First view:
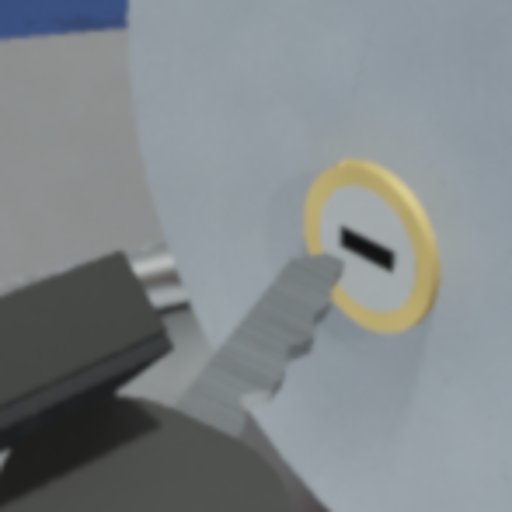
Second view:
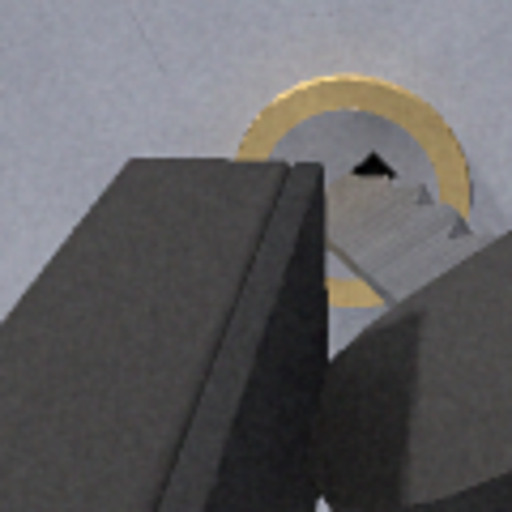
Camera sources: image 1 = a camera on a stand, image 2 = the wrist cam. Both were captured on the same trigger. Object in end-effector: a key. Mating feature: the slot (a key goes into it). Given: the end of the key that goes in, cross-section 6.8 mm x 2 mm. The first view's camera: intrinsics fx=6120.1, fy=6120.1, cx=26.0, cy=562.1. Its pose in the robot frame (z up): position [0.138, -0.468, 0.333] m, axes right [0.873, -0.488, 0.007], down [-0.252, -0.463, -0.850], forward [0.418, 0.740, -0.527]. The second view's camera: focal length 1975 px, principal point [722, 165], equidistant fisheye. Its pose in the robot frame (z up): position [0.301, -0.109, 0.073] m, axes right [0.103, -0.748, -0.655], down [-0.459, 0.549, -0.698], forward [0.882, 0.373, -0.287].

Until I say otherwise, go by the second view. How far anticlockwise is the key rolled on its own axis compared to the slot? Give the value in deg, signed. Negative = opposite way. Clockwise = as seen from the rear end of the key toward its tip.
-15
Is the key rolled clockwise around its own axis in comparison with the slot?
yes
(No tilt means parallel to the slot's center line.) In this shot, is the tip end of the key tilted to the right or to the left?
It's tilted to the left.
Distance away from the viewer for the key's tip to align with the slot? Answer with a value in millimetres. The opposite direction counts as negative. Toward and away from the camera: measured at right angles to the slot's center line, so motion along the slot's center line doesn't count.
3
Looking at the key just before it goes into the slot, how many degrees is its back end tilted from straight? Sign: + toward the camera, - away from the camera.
+14°
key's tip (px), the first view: [333, 264]
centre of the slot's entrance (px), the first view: [367, 249]
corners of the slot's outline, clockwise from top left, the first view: [340, 223], [395, 251], [394, 274], [339, 247]
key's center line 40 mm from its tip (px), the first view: [147, 502]
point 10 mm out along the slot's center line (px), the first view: [293, 283]
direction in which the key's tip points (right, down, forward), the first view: [0.45, -0.57, 0.69]
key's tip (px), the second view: [344, 192]
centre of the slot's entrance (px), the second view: [349, 195]
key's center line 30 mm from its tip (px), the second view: [474, 293]
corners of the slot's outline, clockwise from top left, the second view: [301, 216], [373, 150], [398, 175], [325, 241]
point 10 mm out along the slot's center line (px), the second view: [334, 246]
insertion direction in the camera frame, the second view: [-0.08, -0.32, 0.95]
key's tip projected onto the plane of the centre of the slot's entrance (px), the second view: [354, 159]
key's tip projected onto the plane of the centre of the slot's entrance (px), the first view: [384, 241]
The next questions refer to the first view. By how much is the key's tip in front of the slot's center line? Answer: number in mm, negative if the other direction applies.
3
